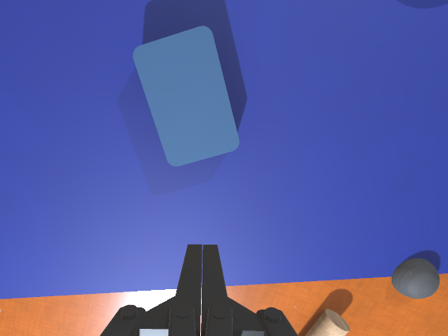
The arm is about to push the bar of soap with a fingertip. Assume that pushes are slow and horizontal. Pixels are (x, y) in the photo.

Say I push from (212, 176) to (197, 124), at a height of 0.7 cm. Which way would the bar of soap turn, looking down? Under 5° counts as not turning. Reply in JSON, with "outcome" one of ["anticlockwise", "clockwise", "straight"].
{"outcome": "straight"}
